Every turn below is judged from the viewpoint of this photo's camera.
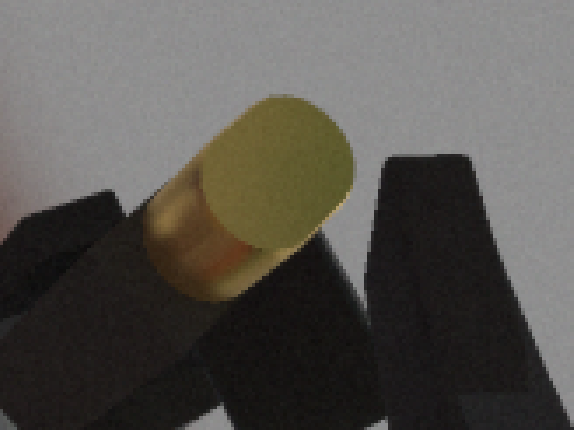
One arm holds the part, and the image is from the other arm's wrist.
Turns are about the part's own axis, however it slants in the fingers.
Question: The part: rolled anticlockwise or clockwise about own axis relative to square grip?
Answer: Anticlockwise
